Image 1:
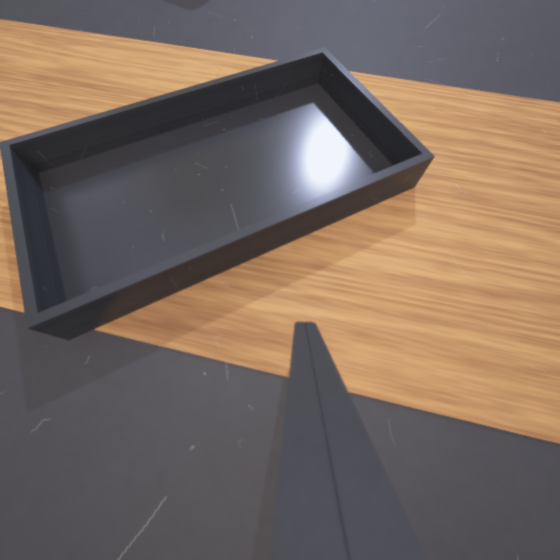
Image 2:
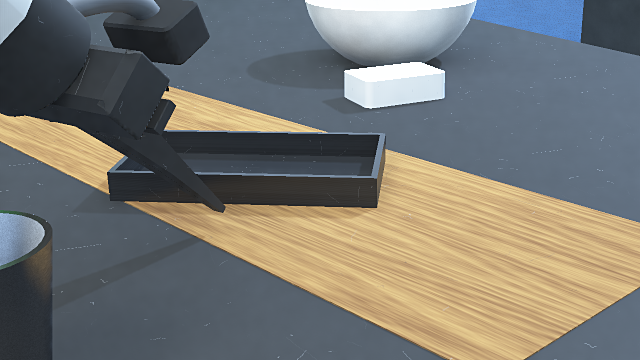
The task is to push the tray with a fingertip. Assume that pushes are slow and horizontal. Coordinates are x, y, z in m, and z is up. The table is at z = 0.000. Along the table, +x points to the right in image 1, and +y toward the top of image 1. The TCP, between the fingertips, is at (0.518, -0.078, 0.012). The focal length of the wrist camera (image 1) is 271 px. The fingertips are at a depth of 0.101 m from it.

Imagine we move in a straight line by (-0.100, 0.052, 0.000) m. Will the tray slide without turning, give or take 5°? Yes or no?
No

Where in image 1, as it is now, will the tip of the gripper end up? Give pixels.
(76, 209)

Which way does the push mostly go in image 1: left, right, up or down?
left
